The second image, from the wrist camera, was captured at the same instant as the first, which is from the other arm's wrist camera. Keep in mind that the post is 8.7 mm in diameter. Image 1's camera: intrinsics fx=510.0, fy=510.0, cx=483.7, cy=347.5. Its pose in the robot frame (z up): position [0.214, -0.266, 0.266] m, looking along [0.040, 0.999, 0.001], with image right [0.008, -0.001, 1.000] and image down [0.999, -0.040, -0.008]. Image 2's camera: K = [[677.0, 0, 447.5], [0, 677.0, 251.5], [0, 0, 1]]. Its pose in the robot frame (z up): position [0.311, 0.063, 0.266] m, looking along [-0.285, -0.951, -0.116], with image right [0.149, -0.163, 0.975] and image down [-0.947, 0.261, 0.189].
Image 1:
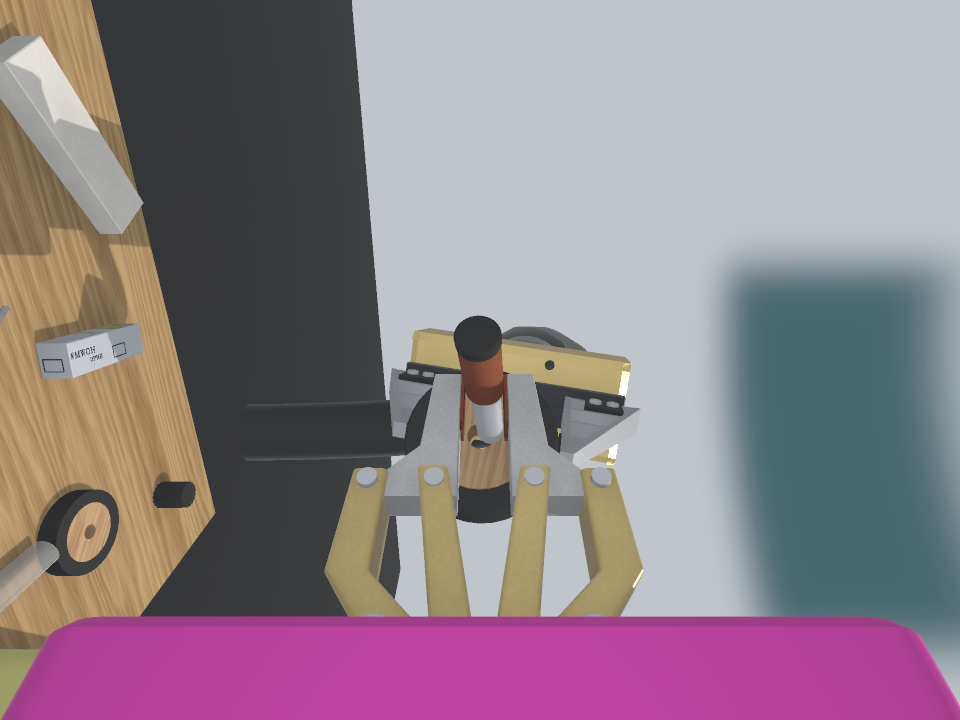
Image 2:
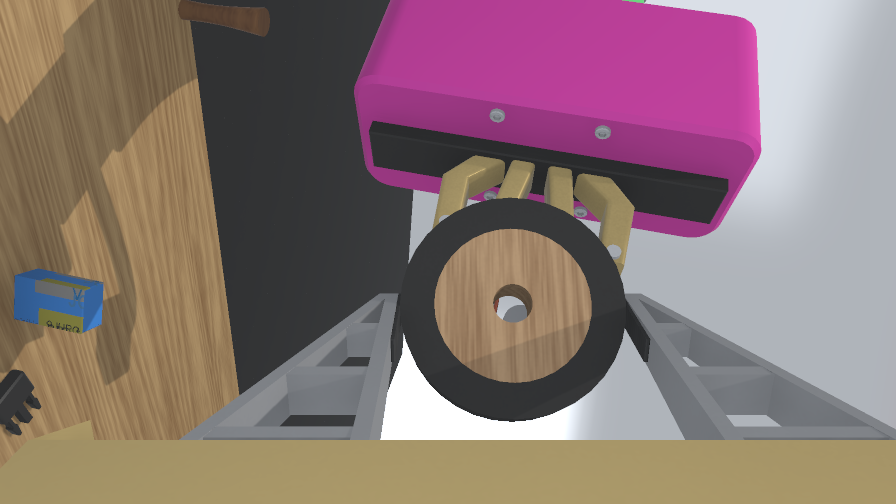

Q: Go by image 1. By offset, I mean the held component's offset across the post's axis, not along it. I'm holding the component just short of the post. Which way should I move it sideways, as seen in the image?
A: Right.

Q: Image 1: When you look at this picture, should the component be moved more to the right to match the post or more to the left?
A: right
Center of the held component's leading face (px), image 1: (480,435)
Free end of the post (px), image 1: (490,431)
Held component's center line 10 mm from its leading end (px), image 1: (482,446)
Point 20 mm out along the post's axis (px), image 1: (493,451)
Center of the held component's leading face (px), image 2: (508,313)
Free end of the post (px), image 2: (520,321)
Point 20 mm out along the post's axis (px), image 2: (530,305)
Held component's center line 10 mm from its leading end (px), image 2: (512,305)
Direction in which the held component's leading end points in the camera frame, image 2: [0.01, 0.29, 0.96]
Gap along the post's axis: 1.0 mm
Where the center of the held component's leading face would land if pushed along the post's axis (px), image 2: (508,314)
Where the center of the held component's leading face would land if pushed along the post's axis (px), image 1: (480,434)

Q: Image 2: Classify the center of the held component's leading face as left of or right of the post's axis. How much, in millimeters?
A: Left, 3.0 mm

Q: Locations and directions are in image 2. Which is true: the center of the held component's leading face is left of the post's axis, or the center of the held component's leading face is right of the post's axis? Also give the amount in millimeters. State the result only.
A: Left, 3.0 mm

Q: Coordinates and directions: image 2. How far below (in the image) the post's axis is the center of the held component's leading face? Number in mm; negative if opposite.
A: -1.8

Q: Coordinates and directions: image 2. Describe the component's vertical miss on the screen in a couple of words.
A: Too far up
